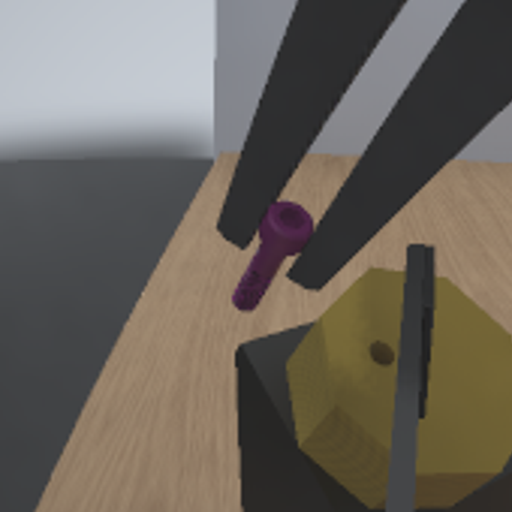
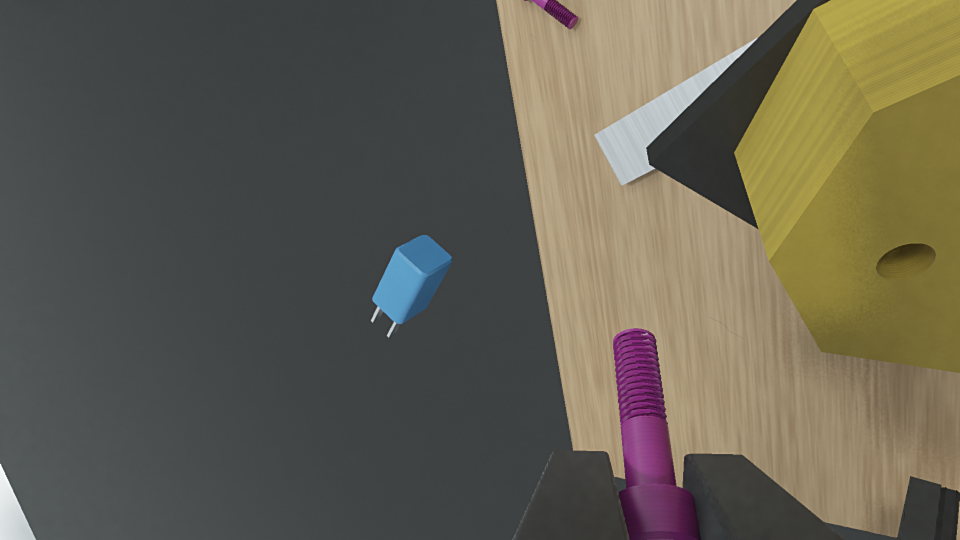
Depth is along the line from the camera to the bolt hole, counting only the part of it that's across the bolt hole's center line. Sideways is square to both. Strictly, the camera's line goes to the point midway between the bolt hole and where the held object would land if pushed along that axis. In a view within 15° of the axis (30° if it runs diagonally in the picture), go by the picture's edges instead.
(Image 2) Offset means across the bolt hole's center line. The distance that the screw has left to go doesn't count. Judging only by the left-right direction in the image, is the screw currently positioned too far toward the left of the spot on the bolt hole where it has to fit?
Yes
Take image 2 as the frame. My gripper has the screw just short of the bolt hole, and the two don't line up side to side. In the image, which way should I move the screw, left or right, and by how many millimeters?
Right, 35 mm
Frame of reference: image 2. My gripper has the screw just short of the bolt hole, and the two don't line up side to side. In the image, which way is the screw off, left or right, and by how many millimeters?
Left, 35 mm
